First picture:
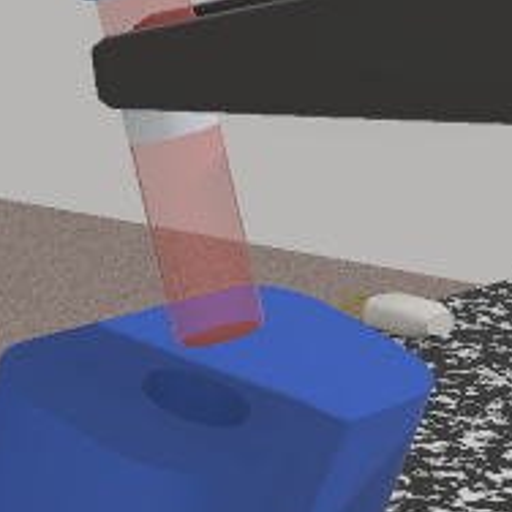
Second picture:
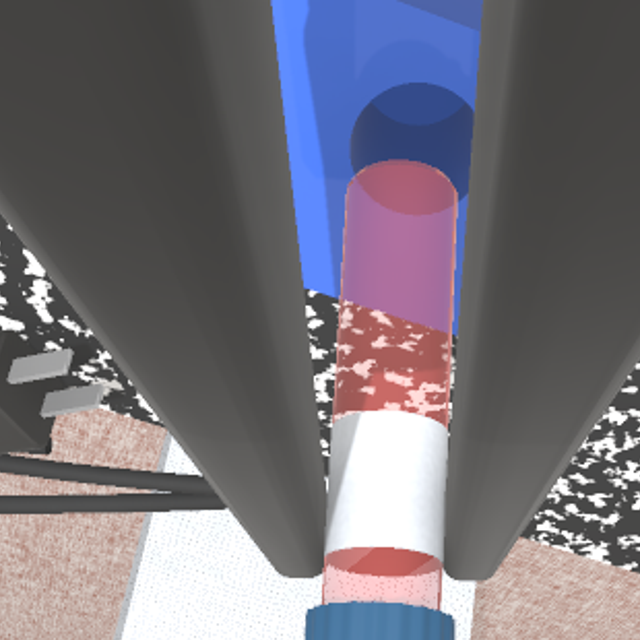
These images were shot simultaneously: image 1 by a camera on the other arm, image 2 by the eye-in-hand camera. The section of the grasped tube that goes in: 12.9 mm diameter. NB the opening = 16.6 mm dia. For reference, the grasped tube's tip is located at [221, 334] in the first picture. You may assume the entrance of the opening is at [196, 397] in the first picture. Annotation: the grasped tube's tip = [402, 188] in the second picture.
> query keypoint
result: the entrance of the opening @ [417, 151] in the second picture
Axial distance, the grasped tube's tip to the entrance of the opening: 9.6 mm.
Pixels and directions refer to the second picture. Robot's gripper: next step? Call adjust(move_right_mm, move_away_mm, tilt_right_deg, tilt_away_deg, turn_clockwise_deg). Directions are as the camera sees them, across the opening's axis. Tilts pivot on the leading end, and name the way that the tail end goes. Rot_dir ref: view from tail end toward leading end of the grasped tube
adjust(1.7, -0.1, 1, -33, 0)
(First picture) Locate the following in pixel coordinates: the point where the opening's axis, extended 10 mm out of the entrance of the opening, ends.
[219, 335]
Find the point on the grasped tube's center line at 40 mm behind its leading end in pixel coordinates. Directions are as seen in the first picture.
[158, 63]
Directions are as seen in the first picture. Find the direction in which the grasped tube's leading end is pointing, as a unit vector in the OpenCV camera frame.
[0.21, 0.97, 0.08]
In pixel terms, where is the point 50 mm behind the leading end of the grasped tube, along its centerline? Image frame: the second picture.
[381, 608]
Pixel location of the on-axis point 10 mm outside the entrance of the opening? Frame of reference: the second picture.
[416, 189]
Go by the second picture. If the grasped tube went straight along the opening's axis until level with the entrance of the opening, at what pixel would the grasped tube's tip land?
[403, 152]
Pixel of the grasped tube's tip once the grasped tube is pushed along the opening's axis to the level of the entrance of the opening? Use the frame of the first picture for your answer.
[199, 393]
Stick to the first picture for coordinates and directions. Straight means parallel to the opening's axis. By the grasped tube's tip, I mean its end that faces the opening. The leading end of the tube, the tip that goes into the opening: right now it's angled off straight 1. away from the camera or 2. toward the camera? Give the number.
2
